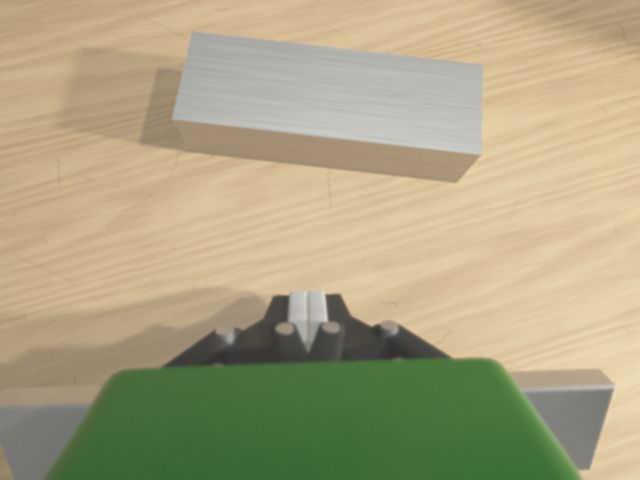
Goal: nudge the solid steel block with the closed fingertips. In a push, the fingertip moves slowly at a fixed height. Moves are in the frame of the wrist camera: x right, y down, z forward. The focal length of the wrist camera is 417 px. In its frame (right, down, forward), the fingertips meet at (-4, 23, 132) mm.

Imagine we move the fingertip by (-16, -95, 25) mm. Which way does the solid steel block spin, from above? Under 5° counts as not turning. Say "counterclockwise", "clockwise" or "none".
clockwise

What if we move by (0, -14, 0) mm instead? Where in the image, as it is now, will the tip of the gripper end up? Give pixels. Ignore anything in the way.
(307, 267)

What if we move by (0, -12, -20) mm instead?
(305, 281)
